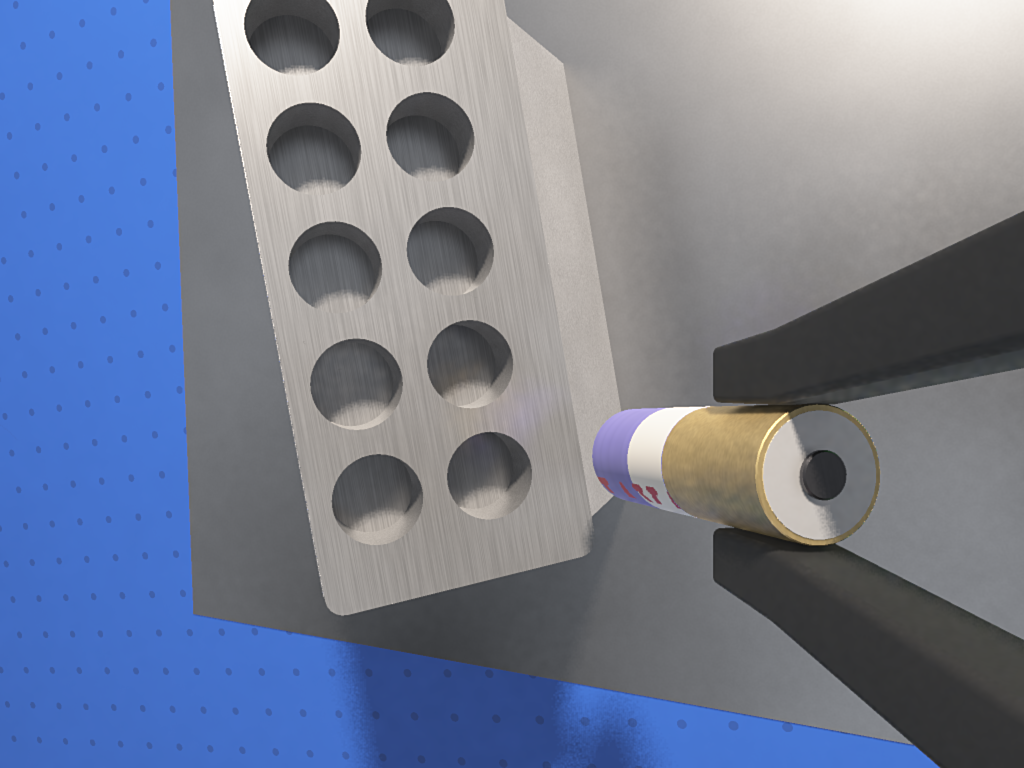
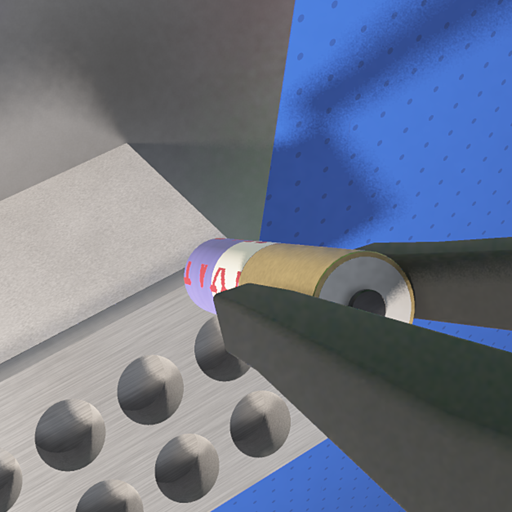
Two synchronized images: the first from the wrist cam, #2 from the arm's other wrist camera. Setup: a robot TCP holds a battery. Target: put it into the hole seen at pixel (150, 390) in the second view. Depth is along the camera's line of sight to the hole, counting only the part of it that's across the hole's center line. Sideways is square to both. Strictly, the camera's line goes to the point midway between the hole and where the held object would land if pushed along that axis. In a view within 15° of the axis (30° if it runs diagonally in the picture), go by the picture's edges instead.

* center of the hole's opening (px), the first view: (470, 364)
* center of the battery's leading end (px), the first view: (635, 455)
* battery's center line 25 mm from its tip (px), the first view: (683, 460)
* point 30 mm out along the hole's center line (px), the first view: (501, 360)
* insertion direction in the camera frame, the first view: [-0.26, 0.00, 0.96]
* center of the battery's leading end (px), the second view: (219, 275)
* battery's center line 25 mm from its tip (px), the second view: (257, 284)
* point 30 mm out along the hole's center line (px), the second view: (185, 414)
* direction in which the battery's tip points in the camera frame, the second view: [-0.22, -0.02, 0.97]
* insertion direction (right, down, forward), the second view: [-0.26, 0.01, 0.97]
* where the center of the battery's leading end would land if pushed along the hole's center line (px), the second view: (186, 270)
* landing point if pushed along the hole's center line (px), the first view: (594, 446)
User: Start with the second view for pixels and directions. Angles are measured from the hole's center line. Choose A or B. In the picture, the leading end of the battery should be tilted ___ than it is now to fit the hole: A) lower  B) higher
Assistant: A
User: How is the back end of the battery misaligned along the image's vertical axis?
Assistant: Tilted down
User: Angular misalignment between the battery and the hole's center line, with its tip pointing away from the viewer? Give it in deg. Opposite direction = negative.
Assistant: 1
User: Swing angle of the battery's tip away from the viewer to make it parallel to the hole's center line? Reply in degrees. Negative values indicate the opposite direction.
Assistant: -1
